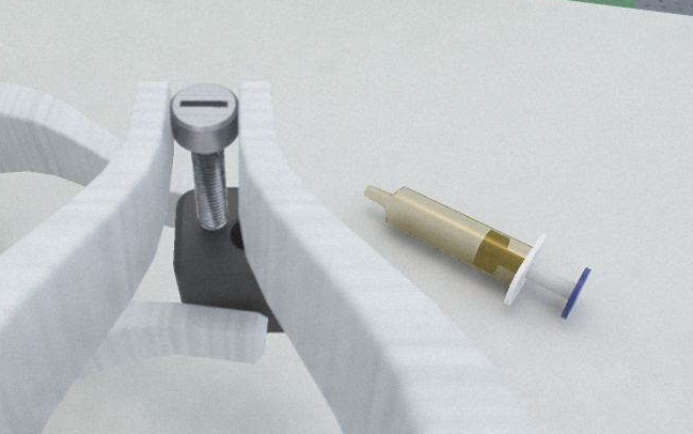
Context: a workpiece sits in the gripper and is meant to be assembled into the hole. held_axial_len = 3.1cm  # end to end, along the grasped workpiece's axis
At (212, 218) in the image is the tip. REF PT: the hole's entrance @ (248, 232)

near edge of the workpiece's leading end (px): (213, 230)
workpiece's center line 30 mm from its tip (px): (204, 108)
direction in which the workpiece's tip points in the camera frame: [0.03, 0.68, 0.73]
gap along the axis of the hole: 1.7 mm
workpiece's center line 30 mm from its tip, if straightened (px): (200, 121)
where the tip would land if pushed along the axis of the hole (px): (213, 223)
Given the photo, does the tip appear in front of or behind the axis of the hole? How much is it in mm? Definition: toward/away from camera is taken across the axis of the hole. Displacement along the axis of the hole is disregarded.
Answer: behind, 2.8 mm
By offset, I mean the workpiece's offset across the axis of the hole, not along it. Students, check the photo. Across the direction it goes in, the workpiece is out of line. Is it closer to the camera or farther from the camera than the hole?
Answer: Farther
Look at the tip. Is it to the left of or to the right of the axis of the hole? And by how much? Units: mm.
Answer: left, 6.6 mm
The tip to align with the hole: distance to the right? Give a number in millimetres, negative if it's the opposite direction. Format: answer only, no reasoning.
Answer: 6.6
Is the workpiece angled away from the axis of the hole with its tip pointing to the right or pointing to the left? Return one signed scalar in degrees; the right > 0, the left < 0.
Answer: -1.3
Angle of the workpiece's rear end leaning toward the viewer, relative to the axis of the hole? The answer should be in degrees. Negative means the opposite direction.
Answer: -5.0
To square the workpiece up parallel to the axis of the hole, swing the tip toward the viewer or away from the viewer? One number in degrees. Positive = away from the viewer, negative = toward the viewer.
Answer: 5.0
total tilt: 5.2°
